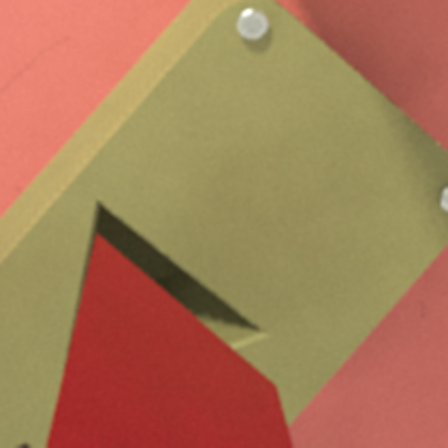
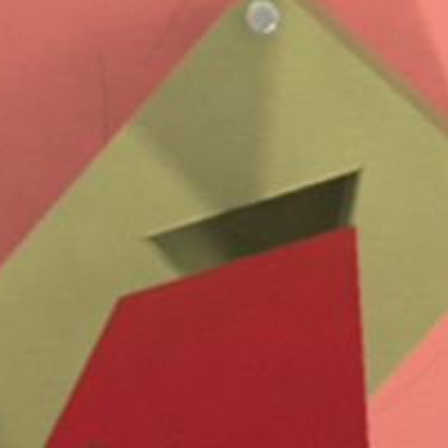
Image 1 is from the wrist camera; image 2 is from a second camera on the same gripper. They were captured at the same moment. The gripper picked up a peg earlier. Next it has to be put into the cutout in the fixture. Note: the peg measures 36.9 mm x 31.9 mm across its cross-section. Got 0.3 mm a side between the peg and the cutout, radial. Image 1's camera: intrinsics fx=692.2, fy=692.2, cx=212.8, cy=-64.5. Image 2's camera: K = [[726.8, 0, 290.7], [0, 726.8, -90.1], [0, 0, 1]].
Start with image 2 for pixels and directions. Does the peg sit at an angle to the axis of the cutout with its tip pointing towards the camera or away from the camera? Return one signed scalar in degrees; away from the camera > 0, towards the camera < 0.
-6

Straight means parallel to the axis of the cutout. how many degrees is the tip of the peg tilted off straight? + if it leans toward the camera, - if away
+6°

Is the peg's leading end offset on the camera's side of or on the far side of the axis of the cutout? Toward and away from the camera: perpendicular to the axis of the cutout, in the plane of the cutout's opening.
Far side

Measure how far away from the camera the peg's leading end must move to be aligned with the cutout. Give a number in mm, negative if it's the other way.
-2

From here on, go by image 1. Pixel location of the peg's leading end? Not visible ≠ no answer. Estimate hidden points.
(141, 360)

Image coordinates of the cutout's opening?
(141, 318)

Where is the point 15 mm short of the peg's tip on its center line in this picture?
(138, 424)

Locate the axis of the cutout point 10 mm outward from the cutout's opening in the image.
(141, 357)

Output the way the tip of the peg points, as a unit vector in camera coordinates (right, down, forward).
[-0.07, 0.04, 1.00]

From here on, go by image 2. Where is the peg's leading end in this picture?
(260, 323)

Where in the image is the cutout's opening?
(271, 268)

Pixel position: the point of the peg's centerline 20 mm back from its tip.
(243, 426)

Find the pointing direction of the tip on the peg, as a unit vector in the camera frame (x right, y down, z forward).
[0.06, -0.06, 1.00]

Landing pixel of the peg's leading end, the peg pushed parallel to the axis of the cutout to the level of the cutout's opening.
(270, 281)

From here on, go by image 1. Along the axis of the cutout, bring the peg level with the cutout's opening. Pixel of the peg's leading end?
(142, 306)
